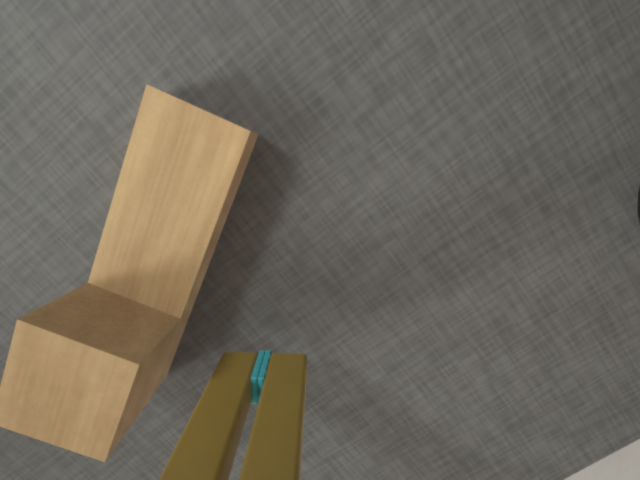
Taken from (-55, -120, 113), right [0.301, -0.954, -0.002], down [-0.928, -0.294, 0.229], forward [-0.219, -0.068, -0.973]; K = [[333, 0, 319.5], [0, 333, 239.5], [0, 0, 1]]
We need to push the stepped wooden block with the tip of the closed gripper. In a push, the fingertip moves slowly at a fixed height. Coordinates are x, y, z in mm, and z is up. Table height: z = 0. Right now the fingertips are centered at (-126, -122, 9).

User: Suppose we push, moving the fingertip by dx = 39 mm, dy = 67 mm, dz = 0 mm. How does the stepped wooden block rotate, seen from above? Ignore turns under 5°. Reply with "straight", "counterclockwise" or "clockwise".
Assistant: counterclockwise
